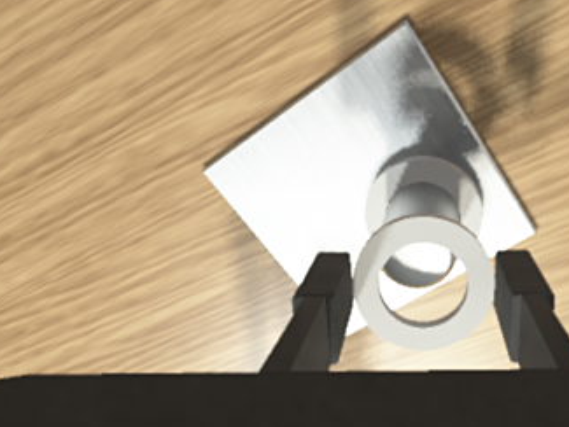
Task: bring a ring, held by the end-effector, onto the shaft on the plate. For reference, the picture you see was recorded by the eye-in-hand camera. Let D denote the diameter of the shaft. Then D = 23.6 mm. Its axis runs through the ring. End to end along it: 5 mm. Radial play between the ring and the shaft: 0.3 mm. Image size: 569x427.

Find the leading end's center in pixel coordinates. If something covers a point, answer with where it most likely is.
(423,281)

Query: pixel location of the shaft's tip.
(414,256)

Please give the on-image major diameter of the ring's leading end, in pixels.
138 px

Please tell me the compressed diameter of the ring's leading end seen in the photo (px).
130 px

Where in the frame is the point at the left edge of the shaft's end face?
(380,249)

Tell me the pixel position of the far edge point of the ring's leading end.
(412,342)

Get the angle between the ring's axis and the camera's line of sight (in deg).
20°

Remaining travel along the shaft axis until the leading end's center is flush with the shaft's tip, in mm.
5.8 mm

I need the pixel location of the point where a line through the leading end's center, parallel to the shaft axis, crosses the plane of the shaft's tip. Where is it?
(424,271)

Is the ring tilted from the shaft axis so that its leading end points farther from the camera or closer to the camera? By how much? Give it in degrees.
farther, 9°

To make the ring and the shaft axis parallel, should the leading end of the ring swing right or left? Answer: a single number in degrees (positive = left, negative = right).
-3

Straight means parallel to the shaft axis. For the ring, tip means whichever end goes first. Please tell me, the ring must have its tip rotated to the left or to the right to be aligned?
To the right.

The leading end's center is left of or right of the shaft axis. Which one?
right

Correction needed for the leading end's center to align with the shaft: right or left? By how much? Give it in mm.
left, 3.6 mm

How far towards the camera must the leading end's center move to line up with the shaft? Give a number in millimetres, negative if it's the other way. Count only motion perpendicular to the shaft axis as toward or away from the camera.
4.1

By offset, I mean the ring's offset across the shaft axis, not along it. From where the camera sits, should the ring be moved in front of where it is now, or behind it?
in front

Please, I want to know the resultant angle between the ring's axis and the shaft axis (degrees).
10°
